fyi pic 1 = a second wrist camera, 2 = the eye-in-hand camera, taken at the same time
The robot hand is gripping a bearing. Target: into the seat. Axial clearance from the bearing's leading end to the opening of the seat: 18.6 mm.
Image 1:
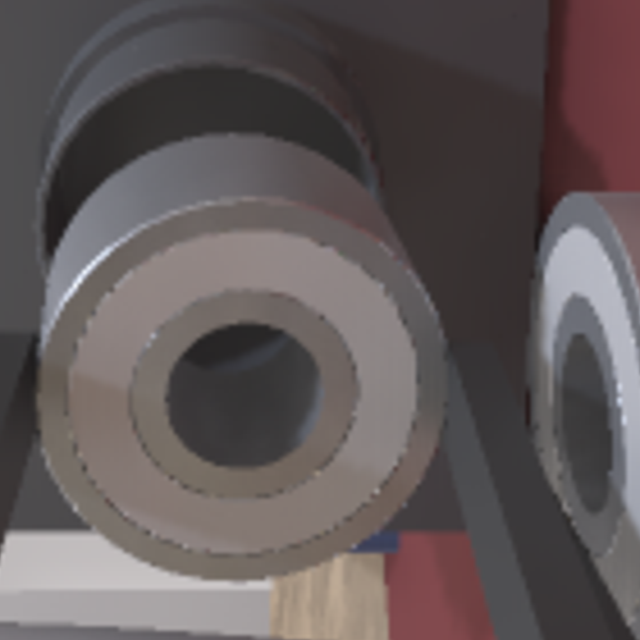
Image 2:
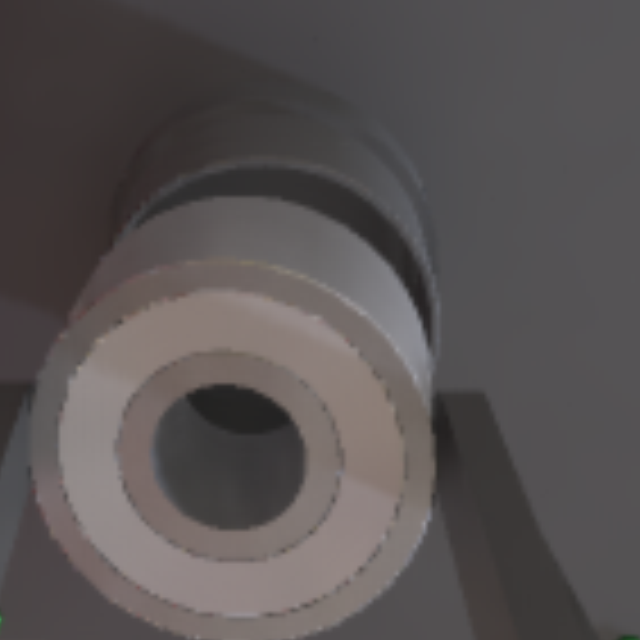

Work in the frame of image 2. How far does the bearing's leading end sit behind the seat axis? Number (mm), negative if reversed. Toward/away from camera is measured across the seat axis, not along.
-2
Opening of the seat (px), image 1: (212, 228)
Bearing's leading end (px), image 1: (229, 308)
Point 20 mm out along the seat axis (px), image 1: (214, 293)
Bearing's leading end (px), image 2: (246, 370)
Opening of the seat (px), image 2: (264, 325)
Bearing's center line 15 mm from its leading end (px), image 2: (233, 431)
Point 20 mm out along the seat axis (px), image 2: (260, 395)
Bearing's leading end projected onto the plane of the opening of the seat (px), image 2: (251, 307)
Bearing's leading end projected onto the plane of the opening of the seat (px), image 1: (225, 246)
